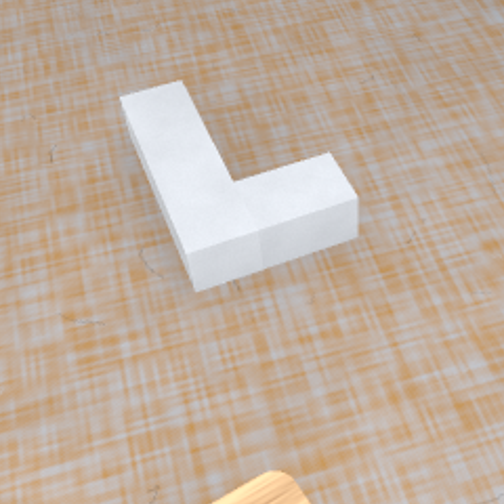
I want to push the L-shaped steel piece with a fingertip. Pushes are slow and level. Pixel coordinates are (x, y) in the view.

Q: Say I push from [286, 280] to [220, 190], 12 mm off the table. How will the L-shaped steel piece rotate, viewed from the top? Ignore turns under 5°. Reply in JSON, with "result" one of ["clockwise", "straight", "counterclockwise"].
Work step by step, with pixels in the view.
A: In the view, it goes mostly up.
The center of mass is at [219, 188]. Projected to the push's height, it's at [218, 184].
The push's line passes through the center of mass.
Pushing up, through the center of mass, slides it with almost no turn.
Answer: {"result": "straight"}
